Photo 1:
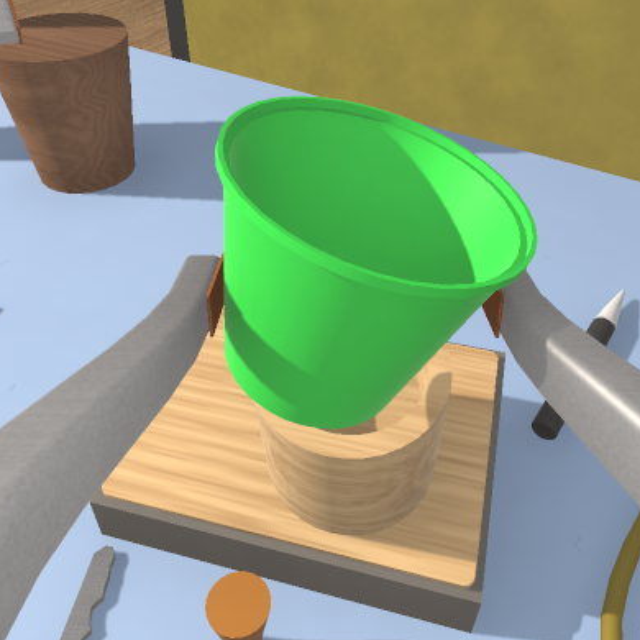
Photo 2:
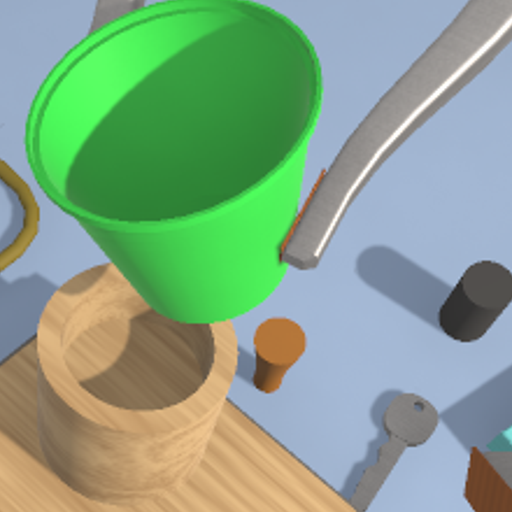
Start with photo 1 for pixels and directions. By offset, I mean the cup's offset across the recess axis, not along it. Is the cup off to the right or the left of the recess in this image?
The left
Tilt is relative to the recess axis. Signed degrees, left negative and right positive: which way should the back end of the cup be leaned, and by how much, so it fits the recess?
-18°
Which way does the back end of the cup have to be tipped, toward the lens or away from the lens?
Toward the lens
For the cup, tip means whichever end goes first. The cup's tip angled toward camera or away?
toward
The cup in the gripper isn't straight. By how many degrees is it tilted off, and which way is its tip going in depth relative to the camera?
9°, tip toward the camera
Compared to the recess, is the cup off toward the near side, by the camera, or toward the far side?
Toward the near side, 15.6 mm.
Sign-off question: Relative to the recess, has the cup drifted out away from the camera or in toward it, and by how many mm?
In toward the camera, 15.6 mm
